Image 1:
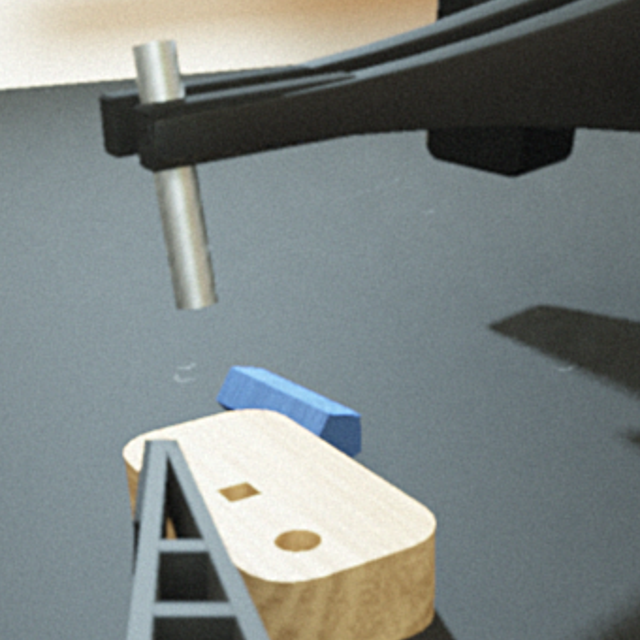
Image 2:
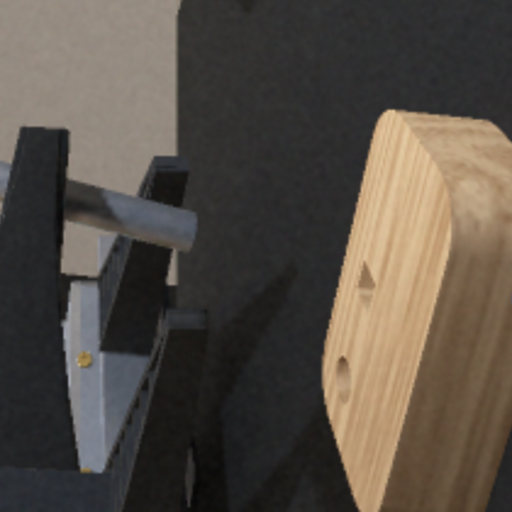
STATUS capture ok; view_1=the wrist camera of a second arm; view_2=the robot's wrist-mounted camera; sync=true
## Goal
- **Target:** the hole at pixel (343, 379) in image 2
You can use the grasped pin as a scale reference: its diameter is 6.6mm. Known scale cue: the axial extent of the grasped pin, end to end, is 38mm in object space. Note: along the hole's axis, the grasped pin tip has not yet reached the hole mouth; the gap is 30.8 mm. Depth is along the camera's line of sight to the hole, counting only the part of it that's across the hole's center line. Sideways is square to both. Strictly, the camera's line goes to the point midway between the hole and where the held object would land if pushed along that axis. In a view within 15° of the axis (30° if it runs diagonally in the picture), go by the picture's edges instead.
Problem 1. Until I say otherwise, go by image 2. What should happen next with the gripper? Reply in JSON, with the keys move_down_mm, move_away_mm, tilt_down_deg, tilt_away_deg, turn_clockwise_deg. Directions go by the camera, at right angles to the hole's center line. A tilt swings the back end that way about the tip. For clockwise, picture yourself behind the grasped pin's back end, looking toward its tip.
{"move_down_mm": 20.7, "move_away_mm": 14.6, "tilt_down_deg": 8, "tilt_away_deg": 6, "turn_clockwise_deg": 0}
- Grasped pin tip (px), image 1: (197, 305)
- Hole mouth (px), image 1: (298, 540)
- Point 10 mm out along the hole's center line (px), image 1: (294, 480)
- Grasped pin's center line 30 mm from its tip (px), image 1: (163, 102)
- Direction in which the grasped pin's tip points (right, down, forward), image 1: [0.16, 0.93, 0.32]
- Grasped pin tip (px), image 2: (190, 232)
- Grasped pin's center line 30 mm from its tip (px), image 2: (21, 187)
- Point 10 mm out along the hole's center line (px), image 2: (287, 373)
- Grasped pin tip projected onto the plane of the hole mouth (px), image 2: (369, 251)
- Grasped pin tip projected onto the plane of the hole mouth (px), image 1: (213, 482)
